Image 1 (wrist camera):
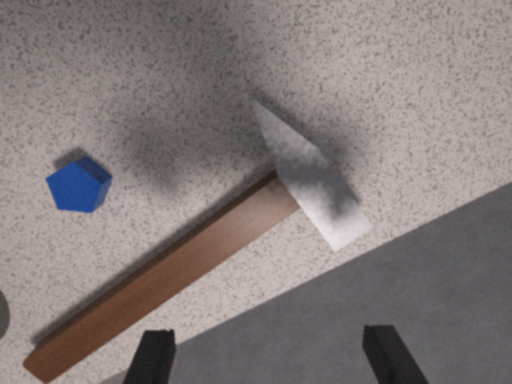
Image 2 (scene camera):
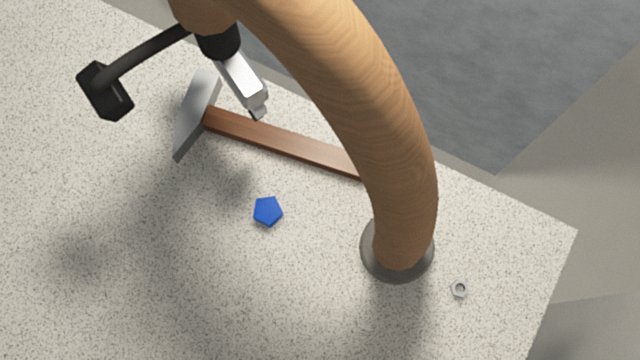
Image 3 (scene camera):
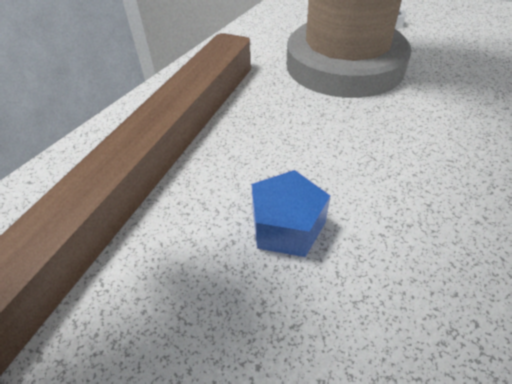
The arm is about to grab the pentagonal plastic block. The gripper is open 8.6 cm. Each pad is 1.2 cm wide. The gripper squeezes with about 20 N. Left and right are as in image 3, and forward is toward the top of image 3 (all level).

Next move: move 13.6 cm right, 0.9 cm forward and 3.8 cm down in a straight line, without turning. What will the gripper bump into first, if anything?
Nothing
